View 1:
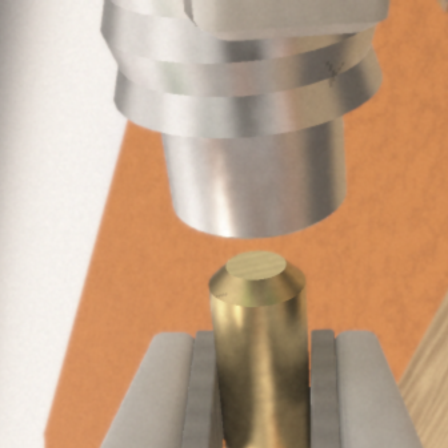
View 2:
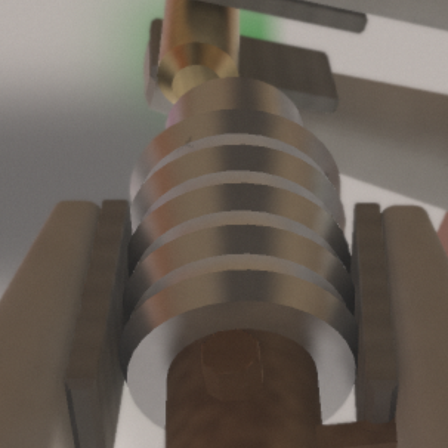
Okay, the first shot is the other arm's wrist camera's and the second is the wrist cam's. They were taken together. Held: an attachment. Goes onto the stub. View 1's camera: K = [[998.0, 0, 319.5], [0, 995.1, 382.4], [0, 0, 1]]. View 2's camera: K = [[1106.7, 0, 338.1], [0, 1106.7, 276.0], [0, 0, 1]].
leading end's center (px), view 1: (260, 198)
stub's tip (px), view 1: (256, 264)
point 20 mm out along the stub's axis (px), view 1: (237, 4)
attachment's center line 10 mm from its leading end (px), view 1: (246, 61)
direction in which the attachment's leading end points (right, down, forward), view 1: [0.06, 0.79, 0.61]
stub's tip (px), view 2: (197, 86)
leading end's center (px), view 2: (234, 132)
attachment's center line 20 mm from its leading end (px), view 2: (239, 289)
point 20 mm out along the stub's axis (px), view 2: (189, 220)
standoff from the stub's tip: 7.4 mm
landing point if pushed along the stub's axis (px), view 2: (235, 87)
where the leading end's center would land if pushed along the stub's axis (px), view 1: (266, 286)
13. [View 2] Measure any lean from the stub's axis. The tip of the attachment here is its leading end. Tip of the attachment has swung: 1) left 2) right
1
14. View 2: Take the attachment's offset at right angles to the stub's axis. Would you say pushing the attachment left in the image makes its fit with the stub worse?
No
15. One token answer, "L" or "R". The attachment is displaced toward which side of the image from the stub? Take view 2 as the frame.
R
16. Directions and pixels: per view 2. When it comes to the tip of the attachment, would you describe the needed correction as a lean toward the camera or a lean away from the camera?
Away
